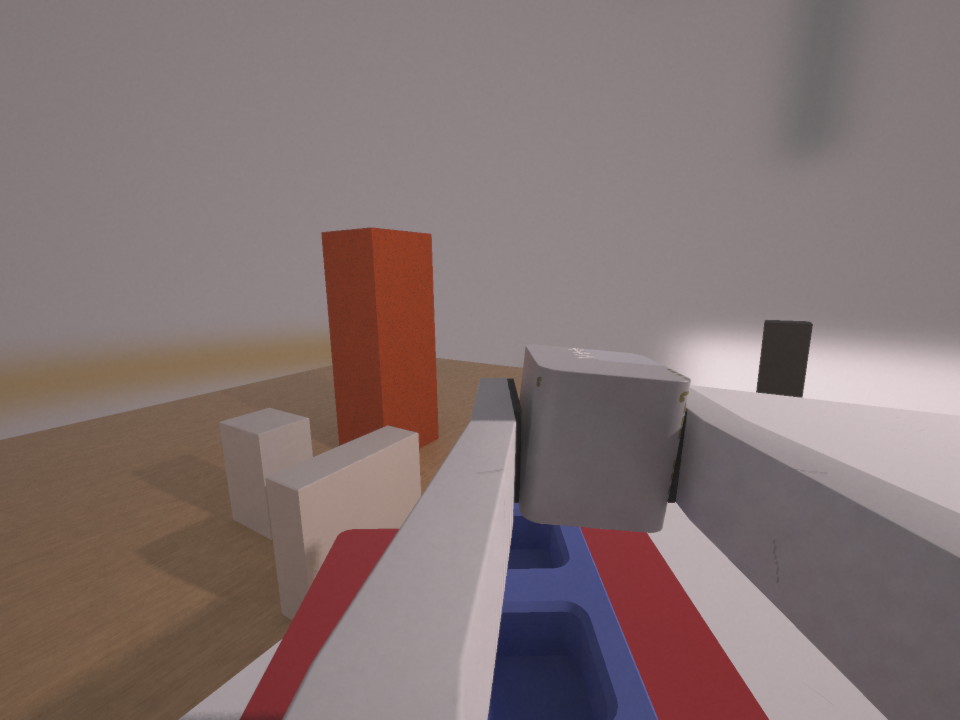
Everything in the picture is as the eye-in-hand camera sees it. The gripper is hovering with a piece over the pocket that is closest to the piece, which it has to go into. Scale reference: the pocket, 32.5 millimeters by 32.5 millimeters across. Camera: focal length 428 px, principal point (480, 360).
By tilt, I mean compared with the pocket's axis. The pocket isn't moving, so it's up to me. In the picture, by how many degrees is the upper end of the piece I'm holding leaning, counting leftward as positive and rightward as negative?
-6°
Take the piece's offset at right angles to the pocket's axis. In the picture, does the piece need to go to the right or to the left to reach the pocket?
It needs to go to the left.
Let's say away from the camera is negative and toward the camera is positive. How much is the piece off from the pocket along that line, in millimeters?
-8 mm
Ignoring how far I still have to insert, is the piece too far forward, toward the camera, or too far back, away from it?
It's too far back.
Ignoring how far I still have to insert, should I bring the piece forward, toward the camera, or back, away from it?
I should bring it forward.
